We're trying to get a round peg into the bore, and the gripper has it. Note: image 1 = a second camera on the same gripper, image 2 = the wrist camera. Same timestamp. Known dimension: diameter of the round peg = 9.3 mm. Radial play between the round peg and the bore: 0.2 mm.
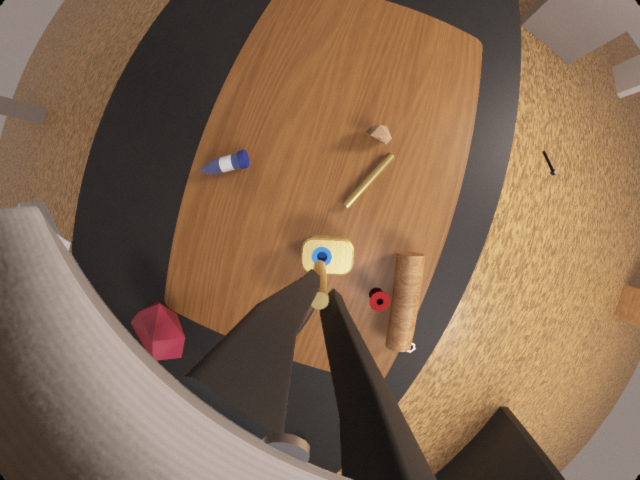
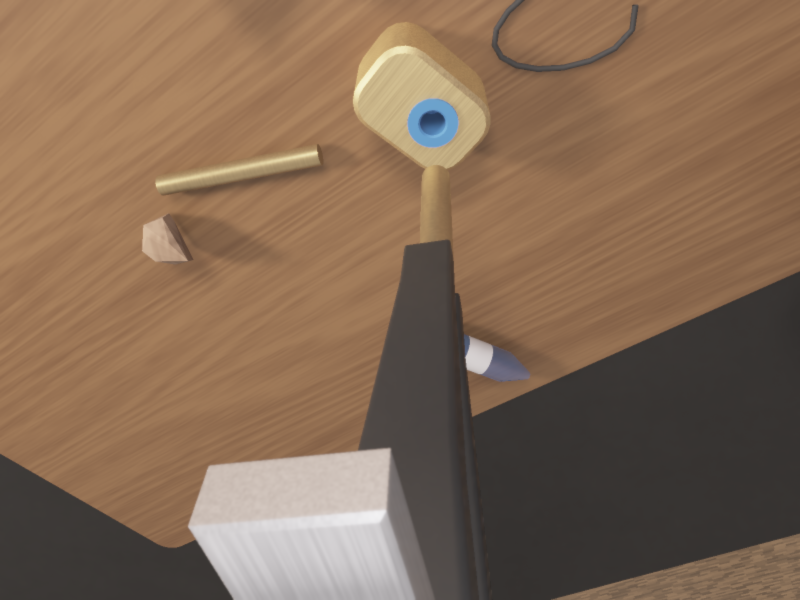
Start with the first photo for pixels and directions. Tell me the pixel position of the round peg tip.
(319, 265)

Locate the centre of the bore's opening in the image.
(321, 256)

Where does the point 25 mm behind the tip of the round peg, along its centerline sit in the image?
(319, 274)

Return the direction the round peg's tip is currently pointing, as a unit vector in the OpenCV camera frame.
[0.00, -0.13, 0.99]

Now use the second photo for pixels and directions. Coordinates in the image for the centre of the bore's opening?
(432, 124)

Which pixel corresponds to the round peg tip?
(435, 177)

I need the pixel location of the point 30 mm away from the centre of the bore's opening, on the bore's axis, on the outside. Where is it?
(434, 161)

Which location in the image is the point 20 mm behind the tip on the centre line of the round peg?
(436, 207)

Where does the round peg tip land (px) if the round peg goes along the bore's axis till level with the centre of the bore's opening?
(433, 124)

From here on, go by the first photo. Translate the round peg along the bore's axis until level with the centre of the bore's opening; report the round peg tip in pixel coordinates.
(321, 256)

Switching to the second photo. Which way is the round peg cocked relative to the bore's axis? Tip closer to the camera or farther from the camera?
farther

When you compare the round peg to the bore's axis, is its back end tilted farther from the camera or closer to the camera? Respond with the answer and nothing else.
closer

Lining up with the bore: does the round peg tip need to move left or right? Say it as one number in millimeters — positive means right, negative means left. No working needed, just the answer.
0
